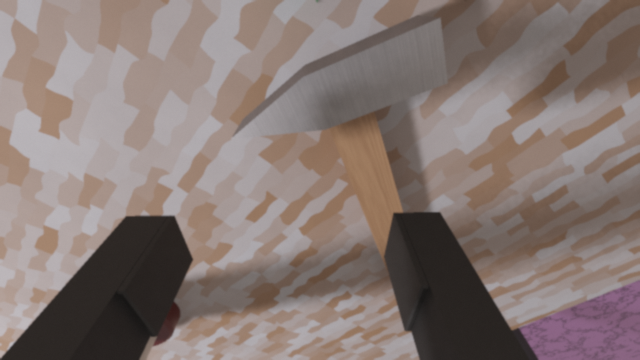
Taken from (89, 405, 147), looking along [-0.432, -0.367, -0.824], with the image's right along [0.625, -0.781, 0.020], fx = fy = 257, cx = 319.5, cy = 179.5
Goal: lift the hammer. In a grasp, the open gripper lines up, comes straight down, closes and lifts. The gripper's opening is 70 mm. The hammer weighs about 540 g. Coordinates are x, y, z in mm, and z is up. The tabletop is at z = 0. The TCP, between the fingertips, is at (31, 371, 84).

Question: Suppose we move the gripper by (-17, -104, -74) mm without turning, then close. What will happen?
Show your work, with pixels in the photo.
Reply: Open fingertips: (350, 234) and (442, 233)
Their height above the table: 10 mm
Way in: clear.
The fingers overlap it by 10 mm from their tips.
Width at the pads: 35 mm
Once gripped, the pads press on it about 10° from head-on.
Weight: about 540 g
Center of mass: (355, 113), 102 mm horizontally from the middle of where it's gripped
That's more twist than the pads can resist.
Answer: It swings in the fingers, since they grip too far from its center of mass.
